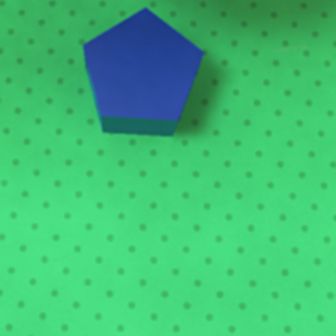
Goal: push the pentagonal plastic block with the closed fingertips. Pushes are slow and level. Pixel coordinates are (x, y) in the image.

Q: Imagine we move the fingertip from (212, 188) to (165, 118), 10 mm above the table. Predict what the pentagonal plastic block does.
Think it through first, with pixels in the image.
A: In the image, it goes mostly up.
The center of mass is at (141, 78).
The push's line passes through the center of mass.
Pushing up, through the center of mass, slides it with almost no turn.
Answer: It slides along with almost no turn.
